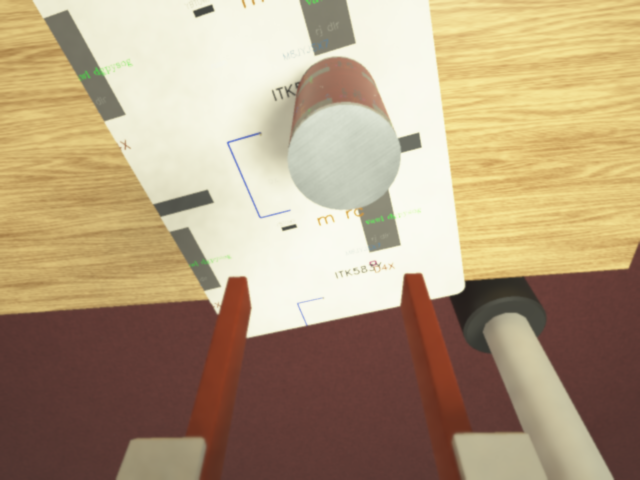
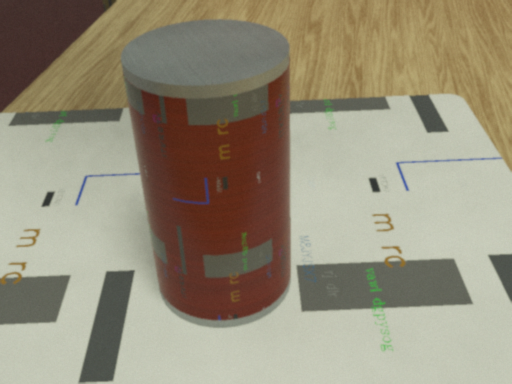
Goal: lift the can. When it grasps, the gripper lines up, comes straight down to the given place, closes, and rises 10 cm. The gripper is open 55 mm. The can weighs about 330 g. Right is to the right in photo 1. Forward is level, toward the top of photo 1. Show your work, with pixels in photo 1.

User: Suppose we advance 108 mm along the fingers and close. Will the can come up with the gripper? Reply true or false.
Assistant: Open fingertips: (274, 164) and (370, 162)
Their height above the table: 126 mm
Way in: clear.
Between the pads: nothing. They close 4 mm short of it.
Answer: false
